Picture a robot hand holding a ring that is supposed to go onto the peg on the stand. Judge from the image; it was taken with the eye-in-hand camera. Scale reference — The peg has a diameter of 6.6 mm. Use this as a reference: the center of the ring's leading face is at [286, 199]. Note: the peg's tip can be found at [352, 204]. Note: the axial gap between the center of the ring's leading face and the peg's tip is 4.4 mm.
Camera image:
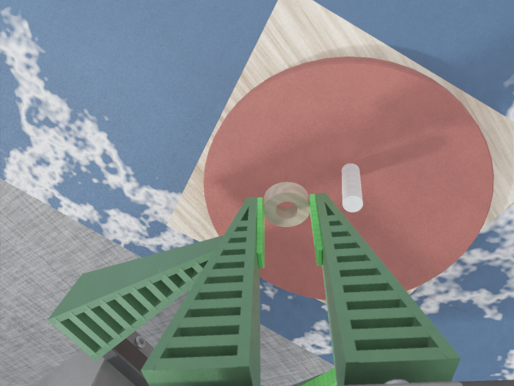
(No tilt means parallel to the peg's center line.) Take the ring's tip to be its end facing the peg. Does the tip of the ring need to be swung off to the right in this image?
Yes.

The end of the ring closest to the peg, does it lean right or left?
It leans left.

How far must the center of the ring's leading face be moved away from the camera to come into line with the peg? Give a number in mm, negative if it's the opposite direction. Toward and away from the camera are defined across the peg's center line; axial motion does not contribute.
3.4

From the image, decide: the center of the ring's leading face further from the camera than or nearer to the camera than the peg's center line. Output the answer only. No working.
nearer

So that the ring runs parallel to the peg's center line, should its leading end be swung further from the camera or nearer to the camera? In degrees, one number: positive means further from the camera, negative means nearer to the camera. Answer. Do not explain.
7

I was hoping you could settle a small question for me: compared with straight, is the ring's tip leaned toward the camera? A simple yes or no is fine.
Yes

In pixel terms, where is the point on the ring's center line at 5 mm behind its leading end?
[286, 209]

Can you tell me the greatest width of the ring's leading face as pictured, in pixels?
45 px

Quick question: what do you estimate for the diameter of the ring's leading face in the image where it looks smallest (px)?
34 px

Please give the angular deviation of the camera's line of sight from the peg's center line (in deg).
34 degrees

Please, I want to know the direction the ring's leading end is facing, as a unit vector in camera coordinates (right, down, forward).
[0.01, -0.64, 0.77]

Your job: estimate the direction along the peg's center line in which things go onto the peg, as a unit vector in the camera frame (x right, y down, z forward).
[0.15, -0.53, 0.83]

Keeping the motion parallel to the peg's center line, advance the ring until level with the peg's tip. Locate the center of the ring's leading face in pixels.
[287, 191]

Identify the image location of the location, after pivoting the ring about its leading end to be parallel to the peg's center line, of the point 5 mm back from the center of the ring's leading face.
[284, 207]
